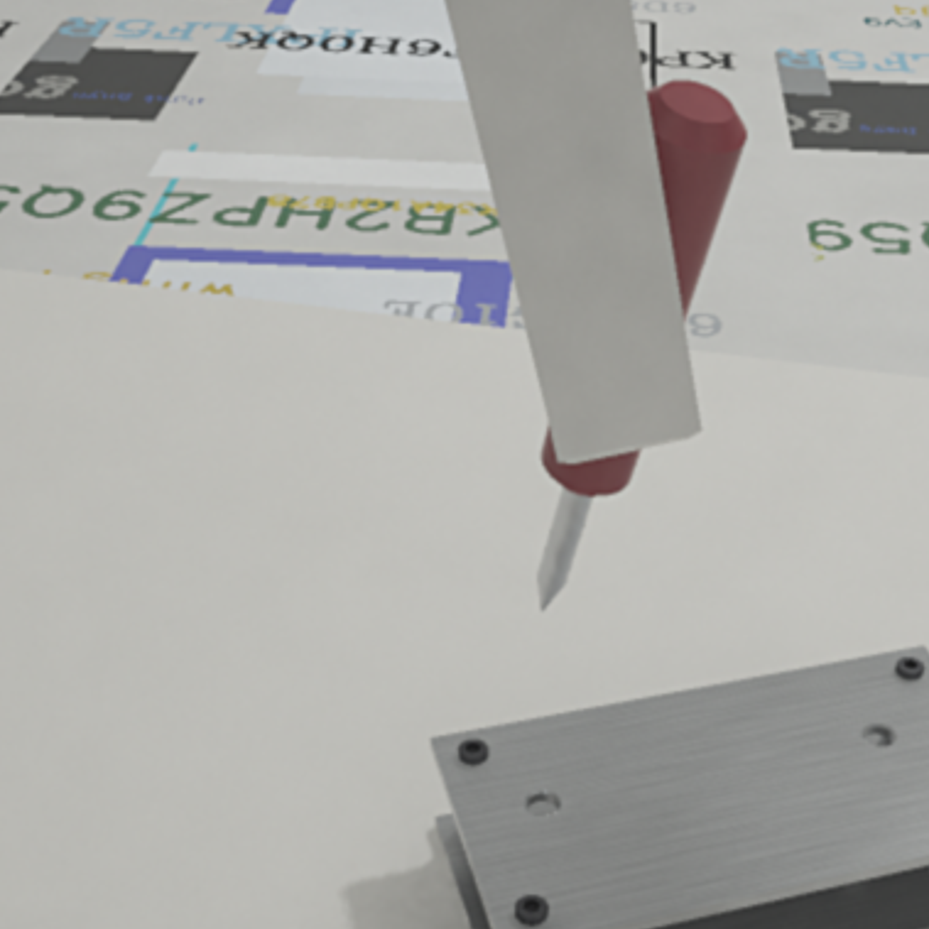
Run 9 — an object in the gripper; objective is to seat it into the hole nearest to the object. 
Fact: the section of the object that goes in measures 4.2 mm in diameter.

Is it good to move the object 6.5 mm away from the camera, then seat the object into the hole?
Not yet. That move goes the wrong way. Swing the object's tail end 12° left and 9° away from the camera, pivoting on its tip. Move the object 6.5 mm towards the camera. Then push it straight in.

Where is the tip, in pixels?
(542, 609)

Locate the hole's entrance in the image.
(542, 803)

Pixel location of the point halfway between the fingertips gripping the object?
(615, 368)

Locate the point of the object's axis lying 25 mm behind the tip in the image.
(583, 473)

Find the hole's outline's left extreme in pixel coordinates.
(526, 803)

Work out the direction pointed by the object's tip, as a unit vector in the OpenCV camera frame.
[-0.24, 0.61, 0.76]

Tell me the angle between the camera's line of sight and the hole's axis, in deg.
45

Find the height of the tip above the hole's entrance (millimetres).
30.8

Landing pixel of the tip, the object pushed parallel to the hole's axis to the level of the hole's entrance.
(541, 772)

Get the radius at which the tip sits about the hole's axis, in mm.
6.5
